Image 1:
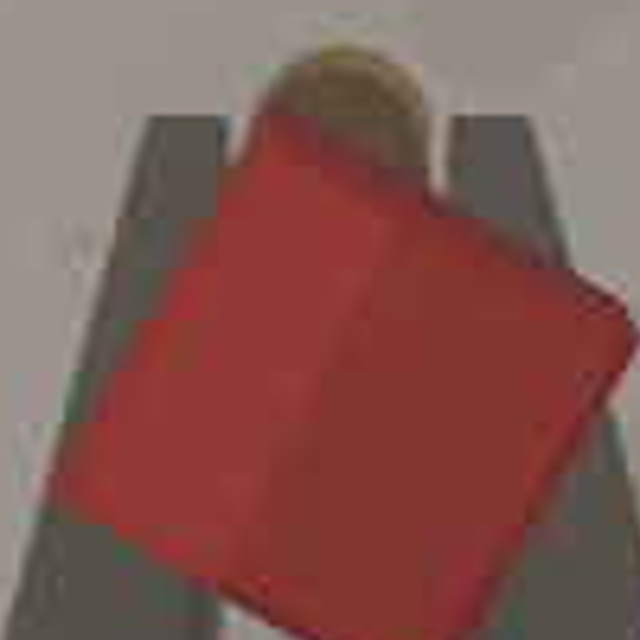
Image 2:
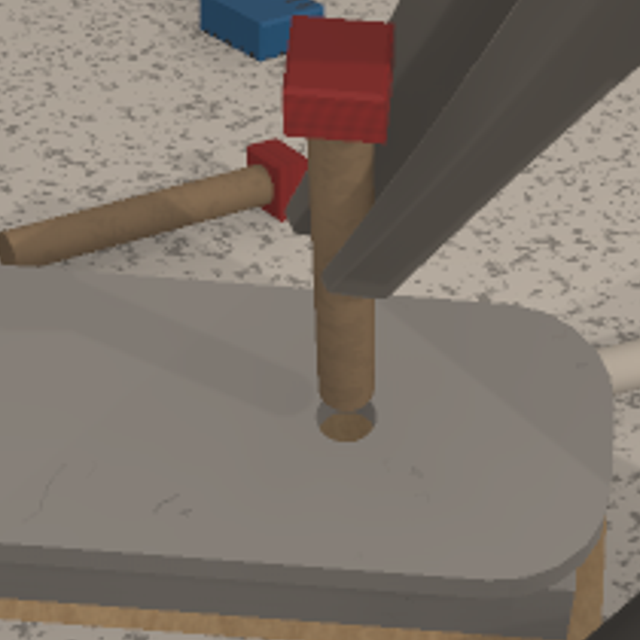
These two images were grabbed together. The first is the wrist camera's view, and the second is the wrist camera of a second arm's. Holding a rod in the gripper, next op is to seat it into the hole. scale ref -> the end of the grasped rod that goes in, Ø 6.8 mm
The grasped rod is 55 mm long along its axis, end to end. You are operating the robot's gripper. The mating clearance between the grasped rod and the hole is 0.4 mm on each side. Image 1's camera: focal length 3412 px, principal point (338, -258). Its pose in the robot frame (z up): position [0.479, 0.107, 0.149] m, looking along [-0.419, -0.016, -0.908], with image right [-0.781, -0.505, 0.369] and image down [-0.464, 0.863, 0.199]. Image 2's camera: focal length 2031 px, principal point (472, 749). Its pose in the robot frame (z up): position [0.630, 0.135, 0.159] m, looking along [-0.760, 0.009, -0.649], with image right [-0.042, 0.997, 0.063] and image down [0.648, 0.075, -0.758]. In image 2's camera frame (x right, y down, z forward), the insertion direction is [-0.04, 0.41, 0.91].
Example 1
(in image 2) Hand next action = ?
It's lined up and straight, so push it straight in.
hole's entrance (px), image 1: (341, 137)
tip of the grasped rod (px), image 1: (333, 154)
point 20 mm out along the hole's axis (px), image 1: (341, 193)
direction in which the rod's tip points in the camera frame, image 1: [-0.01, 0.01, 1.00]
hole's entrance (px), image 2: (346, 416)
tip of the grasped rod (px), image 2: (346, 387)
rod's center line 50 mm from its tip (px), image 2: (339, 92)
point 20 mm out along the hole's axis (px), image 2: (343, 319)
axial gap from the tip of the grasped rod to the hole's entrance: 6.6 mm
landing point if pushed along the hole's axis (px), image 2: (347, 418)
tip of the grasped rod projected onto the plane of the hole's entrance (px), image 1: (333, 138)

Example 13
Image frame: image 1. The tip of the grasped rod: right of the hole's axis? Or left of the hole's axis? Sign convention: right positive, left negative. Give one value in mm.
-0.3
